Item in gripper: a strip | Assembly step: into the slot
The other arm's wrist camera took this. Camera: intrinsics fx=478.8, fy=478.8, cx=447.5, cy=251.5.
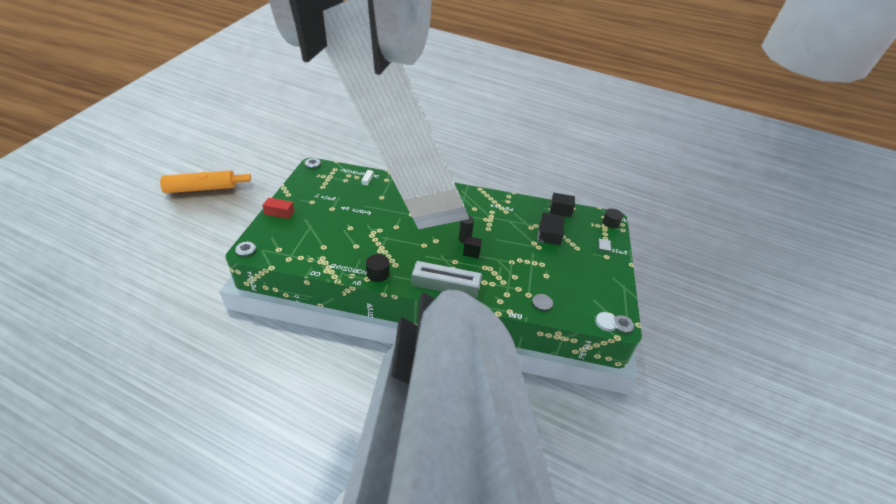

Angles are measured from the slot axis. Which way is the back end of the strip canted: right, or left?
It's canted left.
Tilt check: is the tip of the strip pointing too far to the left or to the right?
right
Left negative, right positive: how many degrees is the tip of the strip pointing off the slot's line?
25°
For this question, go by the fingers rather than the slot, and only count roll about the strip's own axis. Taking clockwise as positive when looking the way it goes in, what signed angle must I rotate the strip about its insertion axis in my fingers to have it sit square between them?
8°
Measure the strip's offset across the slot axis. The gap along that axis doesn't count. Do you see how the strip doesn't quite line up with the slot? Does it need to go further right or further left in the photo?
It needs to go further right.
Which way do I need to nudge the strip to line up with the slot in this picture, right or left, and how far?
Right, 2 mm
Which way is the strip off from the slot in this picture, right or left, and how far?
Left, 2 mm
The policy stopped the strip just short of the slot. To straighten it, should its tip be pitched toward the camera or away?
Its tip should be pitched away from the camera.
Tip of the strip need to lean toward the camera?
No
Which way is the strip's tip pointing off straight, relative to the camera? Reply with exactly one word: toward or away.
toward
